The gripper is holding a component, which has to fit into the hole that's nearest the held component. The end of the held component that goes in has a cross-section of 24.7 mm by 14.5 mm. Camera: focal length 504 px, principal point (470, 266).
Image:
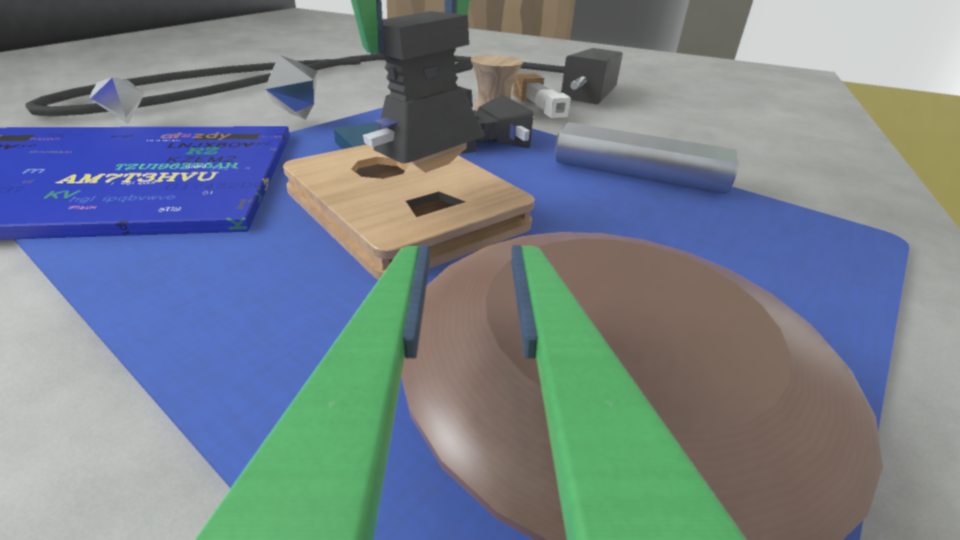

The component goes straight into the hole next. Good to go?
Not yet. Tilt the component's rear end 6° right, pivoting on its leading end. Twist it 2° clockwise, as seen from its rear end. Then push it straight in.
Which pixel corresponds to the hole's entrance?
(432, 202)
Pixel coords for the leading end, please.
(432, 166)
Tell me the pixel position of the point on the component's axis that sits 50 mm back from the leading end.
(417, 29)
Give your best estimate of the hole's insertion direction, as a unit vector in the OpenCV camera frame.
[-0.04, 0.83, 0.56]
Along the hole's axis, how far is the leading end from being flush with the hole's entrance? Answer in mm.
16.2 mm
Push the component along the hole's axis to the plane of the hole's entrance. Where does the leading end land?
(432, 202)
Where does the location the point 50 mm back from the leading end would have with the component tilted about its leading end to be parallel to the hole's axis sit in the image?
(432, 29)
